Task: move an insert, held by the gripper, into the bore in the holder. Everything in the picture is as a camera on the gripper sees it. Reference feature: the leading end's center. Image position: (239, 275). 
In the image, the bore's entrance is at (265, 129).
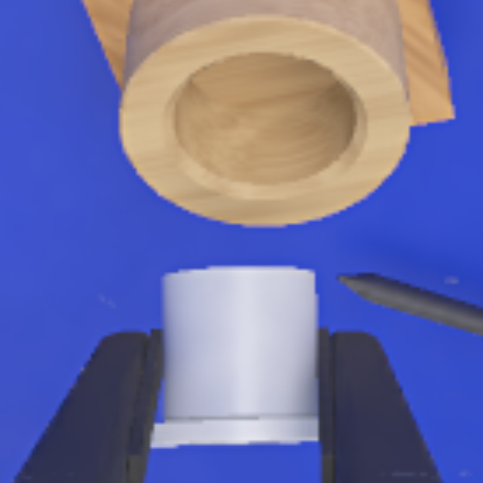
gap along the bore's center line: 7 mm
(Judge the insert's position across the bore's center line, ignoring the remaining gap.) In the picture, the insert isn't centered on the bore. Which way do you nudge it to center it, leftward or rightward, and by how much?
Rightward, 3 mm
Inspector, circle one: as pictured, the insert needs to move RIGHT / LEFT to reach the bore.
Right
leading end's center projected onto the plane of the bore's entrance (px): (240, 227)
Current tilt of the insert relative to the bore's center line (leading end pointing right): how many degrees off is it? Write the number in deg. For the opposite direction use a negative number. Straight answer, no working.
-2
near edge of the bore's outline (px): (266, 60)
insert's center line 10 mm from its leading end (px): (240, 371)
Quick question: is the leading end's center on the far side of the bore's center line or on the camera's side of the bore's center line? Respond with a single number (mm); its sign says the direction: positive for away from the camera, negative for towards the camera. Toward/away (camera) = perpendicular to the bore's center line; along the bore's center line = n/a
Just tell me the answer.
15
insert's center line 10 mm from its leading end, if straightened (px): (238, 351)
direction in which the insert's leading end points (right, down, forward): [-0.03, -0.95, 0.31]
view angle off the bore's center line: 45°
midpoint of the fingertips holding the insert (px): (240, 347)
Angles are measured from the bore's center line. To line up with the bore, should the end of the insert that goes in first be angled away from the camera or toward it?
away
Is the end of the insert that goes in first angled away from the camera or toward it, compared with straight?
toward
